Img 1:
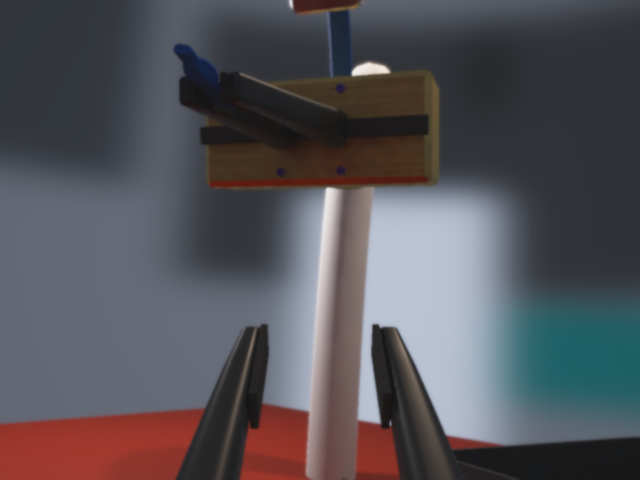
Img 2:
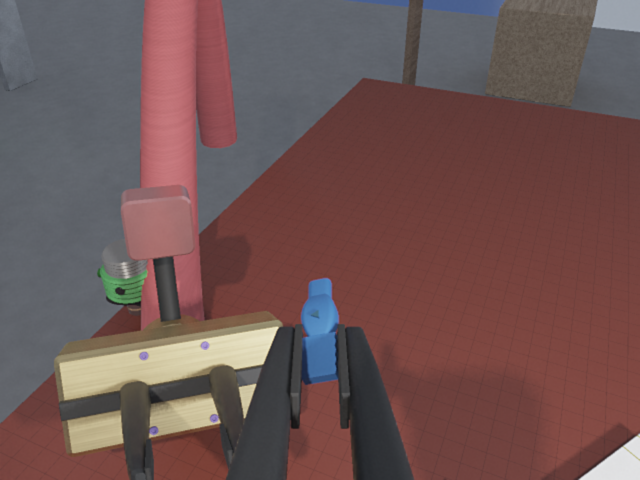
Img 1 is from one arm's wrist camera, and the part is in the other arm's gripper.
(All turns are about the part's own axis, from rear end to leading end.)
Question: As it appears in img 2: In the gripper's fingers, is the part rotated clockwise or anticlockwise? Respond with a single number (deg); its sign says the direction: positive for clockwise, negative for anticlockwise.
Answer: -17.2
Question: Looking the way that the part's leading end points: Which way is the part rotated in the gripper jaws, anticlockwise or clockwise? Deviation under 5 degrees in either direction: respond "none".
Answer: Anticlockwise
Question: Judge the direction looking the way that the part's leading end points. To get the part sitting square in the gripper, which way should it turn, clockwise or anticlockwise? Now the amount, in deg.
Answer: Clockwise, 17.2 degrees
